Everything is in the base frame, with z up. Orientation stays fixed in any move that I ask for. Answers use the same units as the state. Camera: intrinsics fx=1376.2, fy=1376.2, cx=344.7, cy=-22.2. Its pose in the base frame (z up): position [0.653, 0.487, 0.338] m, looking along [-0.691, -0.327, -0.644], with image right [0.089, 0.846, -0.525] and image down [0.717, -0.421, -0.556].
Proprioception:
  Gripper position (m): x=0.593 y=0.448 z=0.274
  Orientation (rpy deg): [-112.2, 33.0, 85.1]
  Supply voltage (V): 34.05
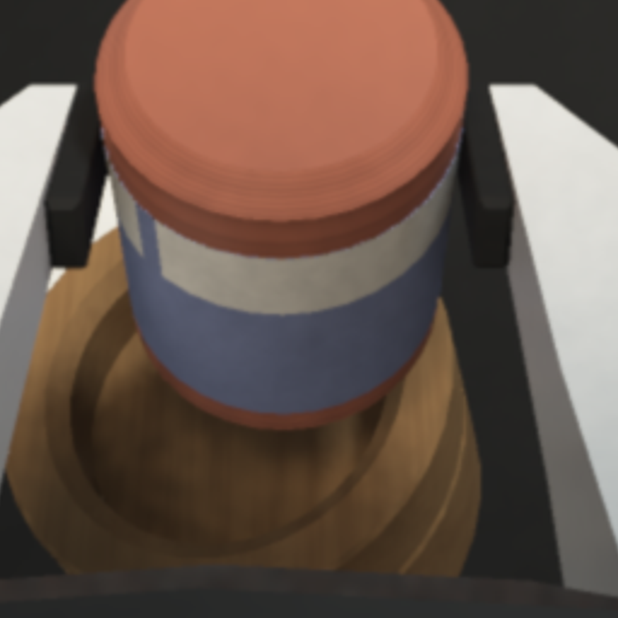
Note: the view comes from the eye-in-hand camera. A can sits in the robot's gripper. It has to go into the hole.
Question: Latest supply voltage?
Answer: 34.05 V
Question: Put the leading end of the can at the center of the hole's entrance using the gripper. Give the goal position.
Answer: x=0.594 y=0.439 z=0.269
